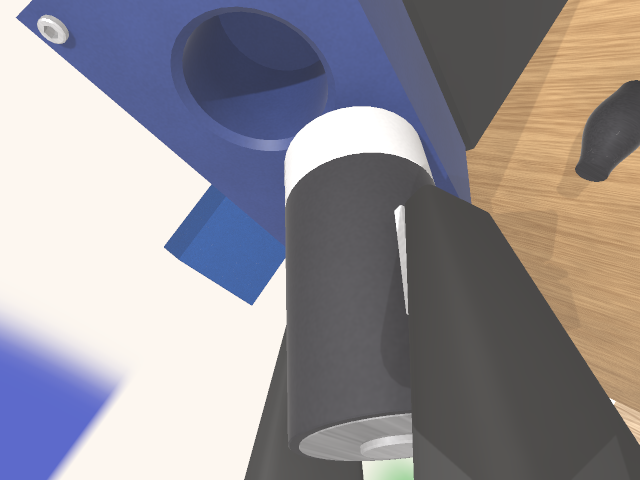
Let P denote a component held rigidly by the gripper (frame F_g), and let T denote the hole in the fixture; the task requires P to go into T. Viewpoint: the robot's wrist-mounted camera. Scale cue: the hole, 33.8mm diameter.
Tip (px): (353, 164)
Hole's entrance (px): (254, 90)
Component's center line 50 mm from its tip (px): (386, 369)
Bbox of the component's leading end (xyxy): [284, 105, 422, 210]
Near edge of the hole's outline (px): (257, 19)
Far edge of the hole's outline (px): (251, 143)
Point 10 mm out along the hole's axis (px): (244, 120)
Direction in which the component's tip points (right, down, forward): [-0.06, -0.79, 0.61]
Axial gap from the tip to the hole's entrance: 8.4 mm
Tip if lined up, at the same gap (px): (246, 115)
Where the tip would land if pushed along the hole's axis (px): (355, 140)
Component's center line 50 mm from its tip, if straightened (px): (333, 375)
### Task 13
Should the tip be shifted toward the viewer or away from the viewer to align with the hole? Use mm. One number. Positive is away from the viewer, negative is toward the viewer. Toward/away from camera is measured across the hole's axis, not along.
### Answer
-8.0
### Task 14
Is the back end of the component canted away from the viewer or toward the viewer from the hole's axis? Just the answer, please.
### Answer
Toward
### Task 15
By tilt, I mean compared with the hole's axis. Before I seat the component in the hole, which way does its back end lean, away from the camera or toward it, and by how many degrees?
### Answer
Toward the camera, by 7 degrees.
